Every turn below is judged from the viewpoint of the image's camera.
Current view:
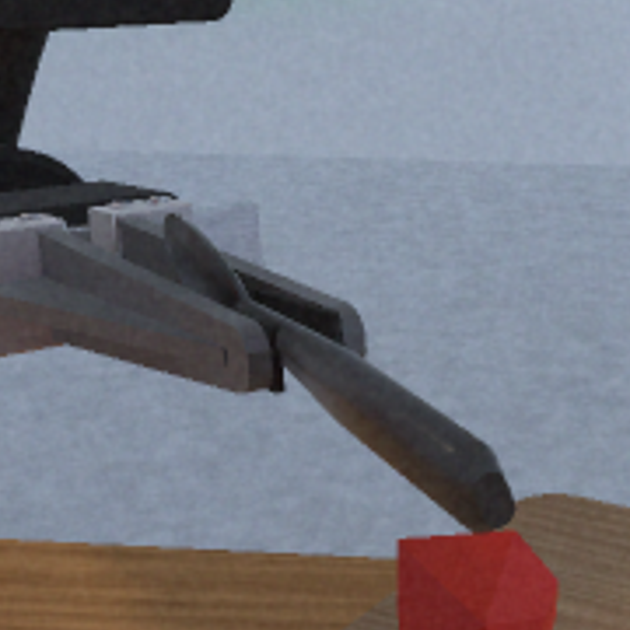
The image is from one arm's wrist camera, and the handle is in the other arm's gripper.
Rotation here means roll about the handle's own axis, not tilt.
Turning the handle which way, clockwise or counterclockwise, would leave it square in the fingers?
clockwise
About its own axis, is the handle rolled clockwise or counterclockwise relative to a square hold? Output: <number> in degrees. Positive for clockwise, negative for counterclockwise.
-20
